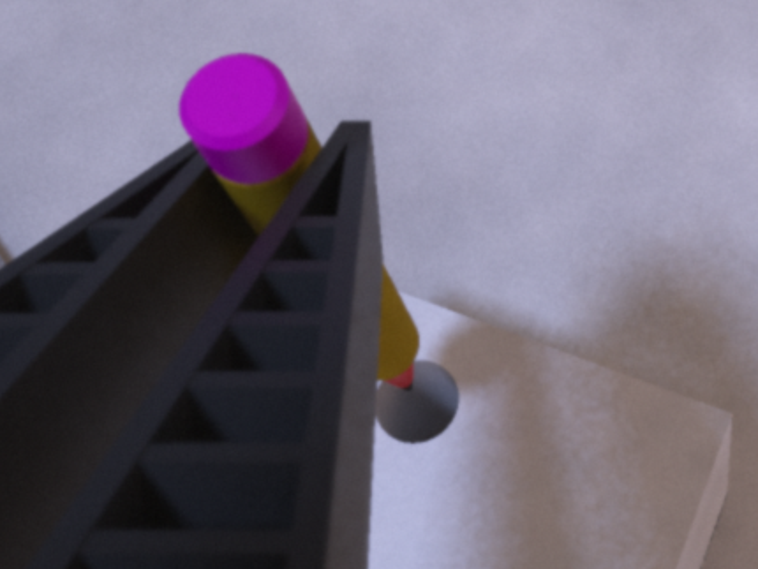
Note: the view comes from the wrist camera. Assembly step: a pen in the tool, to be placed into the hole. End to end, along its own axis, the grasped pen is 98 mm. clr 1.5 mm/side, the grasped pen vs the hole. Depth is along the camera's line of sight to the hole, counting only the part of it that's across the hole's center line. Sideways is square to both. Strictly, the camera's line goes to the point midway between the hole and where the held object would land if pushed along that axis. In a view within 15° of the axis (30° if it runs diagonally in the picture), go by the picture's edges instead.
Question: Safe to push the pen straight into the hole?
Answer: Yes. It's lined up and straight, so guide it straight in.
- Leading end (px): (408, 387)
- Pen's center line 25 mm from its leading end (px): (377, 336)
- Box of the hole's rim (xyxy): [374, 360, 459, 443]
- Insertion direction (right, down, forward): [0.03, 0.47, 0.88]
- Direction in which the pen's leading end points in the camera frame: [0.03, 0.47, 0.88]
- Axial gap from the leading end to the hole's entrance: 0.0076 m
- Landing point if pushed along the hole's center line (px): (417, 401)
